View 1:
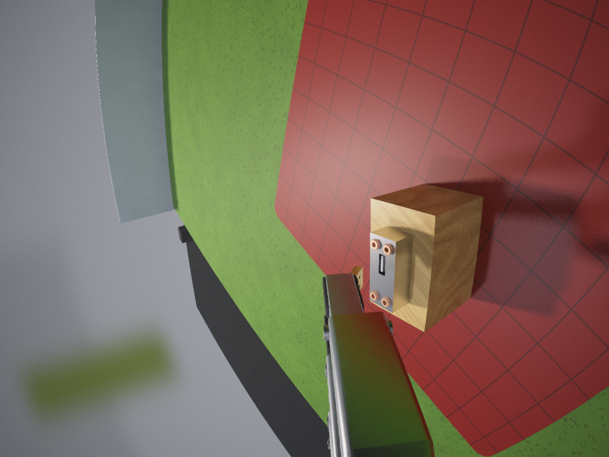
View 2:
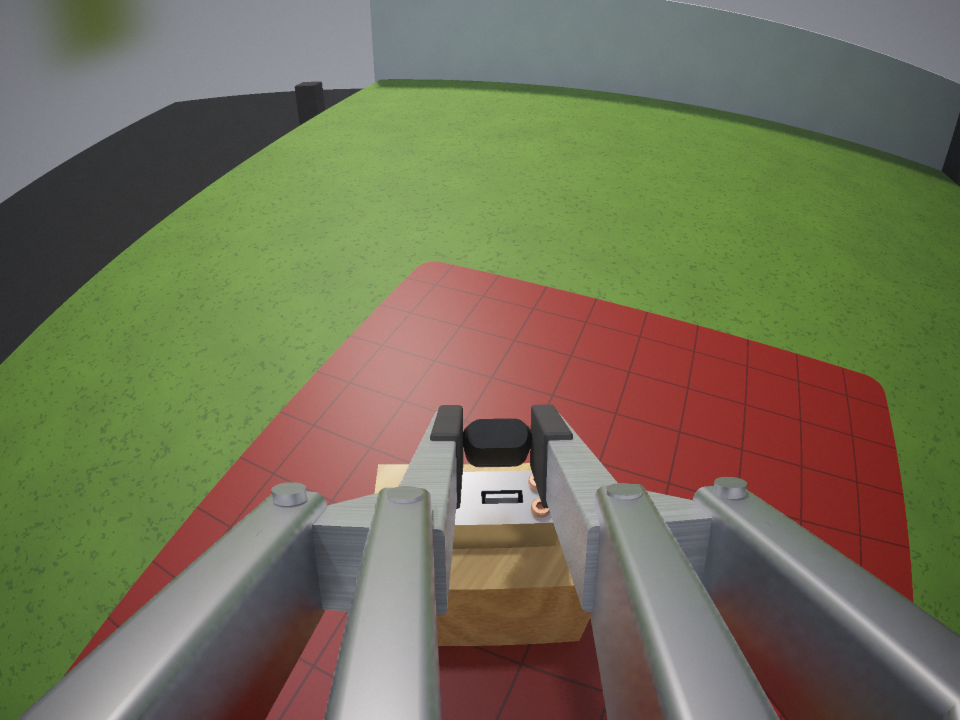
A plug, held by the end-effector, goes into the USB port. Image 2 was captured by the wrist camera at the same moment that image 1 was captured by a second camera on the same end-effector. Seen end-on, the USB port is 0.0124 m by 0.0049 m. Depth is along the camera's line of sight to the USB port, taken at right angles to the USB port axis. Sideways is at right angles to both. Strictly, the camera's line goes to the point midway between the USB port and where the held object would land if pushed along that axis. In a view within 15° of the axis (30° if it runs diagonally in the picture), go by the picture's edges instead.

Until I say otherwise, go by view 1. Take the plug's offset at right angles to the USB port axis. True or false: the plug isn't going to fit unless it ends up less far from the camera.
True
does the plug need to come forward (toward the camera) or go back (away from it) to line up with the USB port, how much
forward, 3 mm
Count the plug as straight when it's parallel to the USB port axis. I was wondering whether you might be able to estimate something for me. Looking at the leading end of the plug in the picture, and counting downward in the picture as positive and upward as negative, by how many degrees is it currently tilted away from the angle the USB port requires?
-18°
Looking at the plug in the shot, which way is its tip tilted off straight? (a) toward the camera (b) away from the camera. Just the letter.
b
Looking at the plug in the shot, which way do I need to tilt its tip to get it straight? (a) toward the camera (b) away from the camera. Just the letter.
a
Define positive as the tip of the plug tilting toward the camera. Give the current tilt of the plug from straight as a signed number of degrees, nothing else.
-23
